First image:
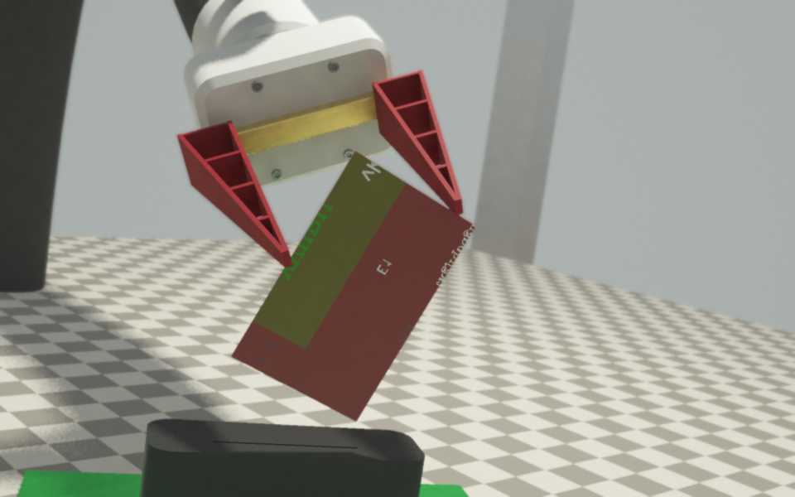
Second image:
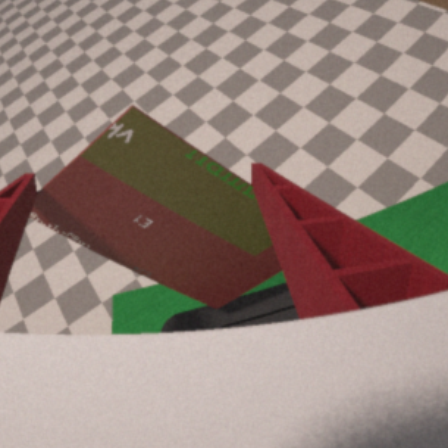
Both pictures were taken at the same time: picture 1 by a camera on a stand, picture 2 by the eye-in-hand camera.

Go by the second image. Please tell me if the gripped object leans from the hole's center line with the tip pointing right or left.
Right

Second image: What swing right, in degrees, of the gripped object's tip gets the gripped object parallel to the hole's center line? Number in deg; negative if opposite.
-22.4

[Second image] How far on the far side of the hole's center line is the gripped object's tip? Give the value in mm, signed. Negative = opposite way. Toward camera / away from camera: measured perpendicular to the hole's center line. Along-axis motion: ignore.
3

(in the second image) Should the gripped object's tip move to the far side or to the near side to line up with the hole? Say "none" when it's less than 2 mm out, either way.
Near side

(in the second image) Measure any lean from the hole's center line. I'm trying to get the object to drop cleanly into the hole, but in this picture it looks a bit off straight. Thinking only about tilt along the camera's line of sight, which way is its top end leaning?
Away from the camera

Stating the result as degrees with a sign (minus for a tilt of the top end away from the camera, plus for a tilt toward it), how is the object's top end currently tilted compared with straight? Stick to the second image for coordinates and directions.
-8.5°
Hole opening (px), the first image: (286, 444)
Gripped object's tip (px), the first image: (295, 389)
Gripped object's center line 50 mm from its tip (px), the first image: (365, 273)
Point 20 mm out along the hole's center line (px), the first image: (293, 393)
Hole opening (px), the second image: (288, 308)
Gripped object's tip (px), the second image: (272, 276)
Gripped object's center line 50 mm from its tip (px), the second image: (166, 220)
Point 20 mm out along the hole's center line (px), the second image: (274, 285)
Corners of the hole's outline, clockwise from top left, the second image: (223, 325), (353, 284), (354, 287), (223, 328)
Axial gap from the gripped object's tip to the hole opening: 22 mm
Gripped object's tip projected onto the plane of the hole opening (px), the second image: (287, 301)
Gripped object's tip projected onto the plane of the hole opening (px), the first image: (287, 447)
